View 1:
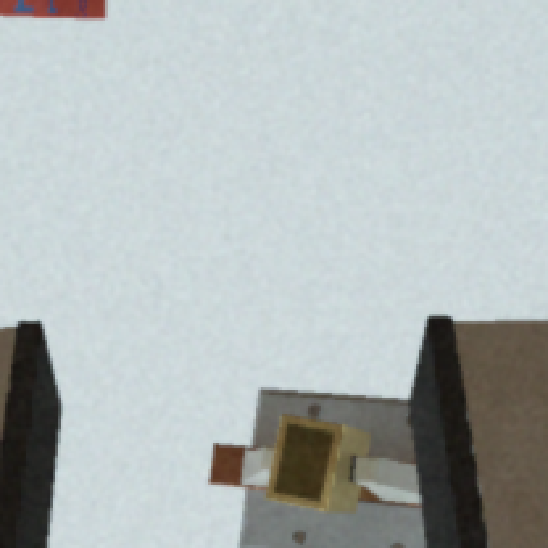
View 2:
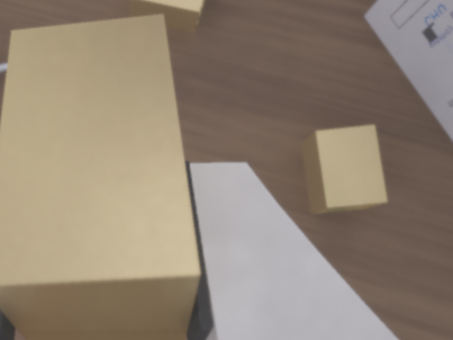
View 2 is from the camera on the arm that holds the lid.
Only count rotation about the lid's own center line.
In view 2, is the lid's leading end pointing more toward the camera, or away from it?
away
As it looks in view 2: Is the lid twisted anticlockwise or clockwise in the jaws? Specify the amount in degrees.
anticlockwise, 5.2°
